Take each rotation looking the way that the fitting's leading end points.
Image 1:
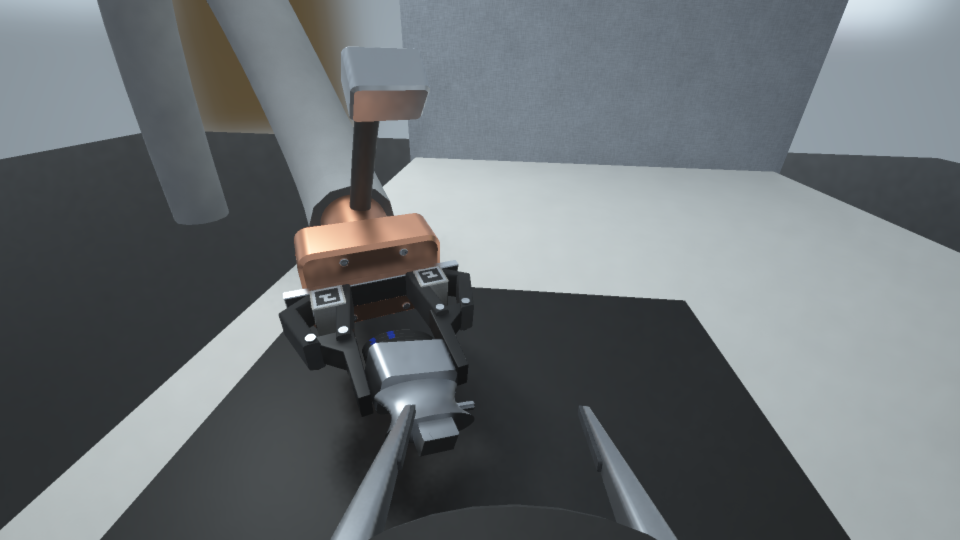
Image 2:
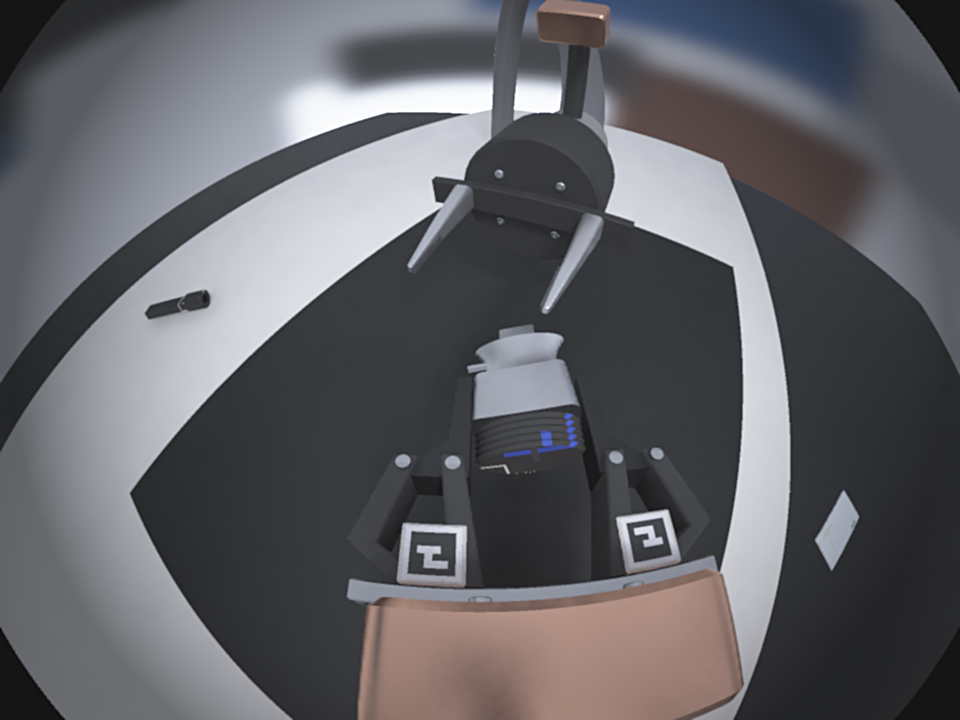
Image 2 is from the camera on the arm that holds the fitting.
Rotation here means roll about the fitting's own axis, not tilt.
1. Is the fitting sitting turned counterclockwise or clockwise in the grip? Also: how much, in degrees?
counterclockwise, 15°
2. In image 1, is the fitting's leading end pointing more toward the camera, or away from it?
toward
